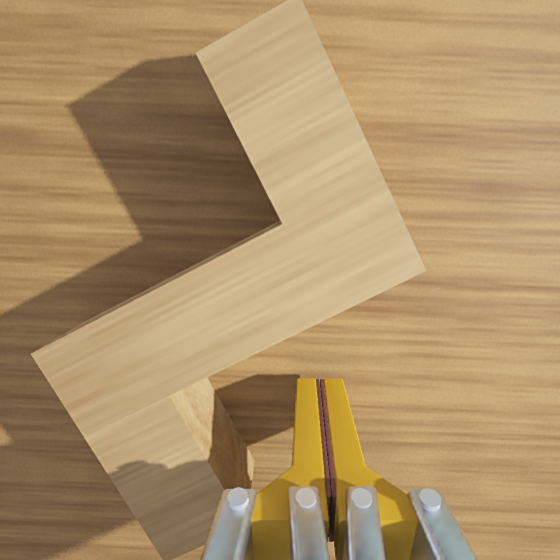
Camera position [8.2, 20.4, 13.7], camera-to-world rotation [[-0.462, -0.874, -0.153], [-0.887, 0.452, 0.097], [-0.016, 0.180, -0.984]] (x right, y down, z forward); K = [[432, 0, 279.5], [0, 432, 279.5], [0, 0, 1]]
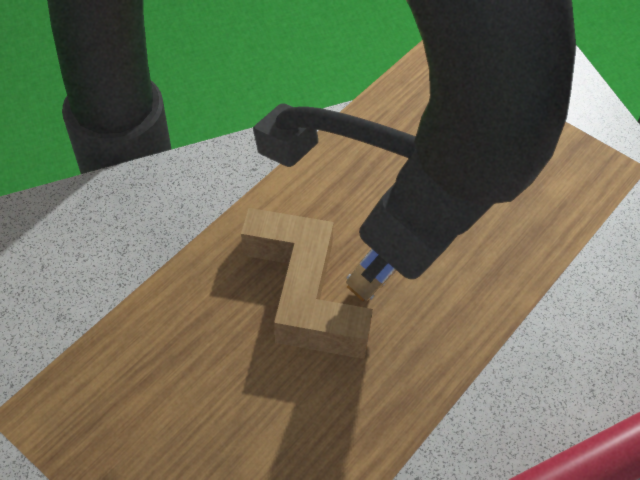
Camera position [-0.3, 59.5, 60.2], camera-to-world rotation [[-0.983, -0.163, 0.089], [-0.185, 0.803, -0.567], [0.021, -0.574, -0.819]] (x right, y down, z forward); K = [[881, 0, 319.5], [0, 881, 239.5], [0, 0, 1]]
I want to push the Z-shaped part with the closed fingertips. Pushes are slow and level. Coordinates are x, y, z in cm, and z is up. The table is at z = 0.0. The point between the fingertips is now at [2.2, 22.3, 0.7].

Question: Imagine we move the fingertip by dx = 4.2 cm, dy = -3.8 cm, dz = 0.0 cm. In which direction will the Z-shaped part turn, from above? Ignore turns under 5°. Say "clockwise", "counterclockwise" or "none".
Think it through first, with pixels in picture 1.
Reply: The push goes from [318, 400] to [370, 227].
In picture 1, it goes mostly up.
The center of mass is at [231, 299]. Projected to the push's height, it's at [234, 293].
The push's line passes right of the center of mass.
Pushing up, right of the center of mass, turns it counterclockwise.
Answer: counterclockwise
